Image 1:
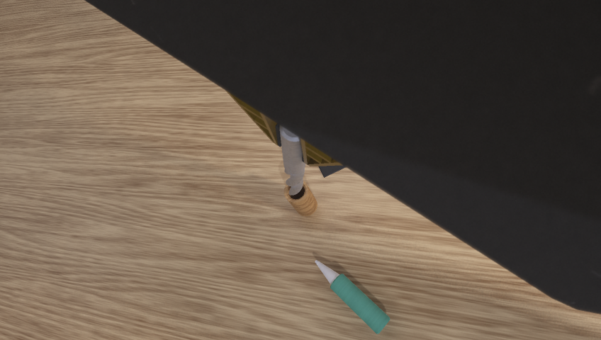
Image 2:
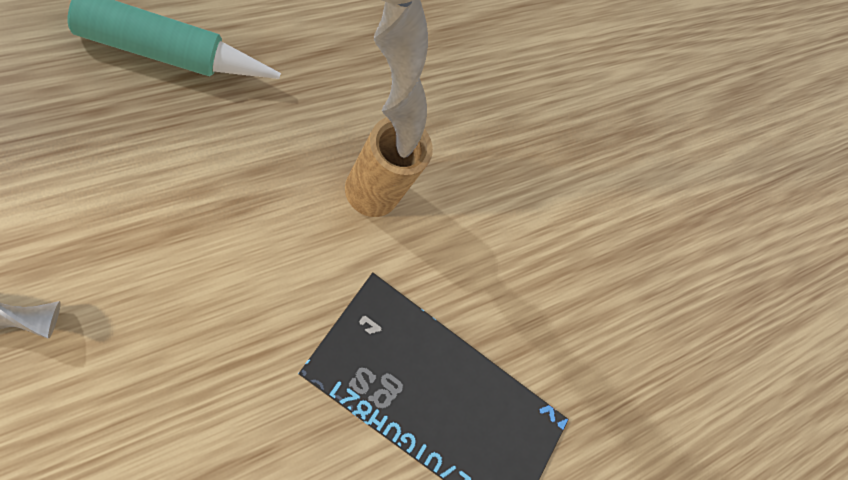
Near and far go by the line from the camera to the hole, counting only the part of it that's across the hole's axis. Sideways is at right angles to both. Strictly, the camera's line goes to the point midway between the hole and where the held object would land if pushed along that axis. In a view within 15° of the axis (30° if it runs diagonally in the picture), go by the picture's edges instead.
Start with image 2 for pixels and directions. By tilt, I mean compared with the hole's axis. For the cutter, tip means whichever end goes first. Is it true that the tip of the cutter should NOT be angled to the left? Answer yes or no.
no
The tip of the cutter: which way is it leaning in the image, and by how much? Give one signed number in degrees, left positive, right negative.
-16°
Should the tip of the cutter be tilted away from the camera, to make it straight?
No
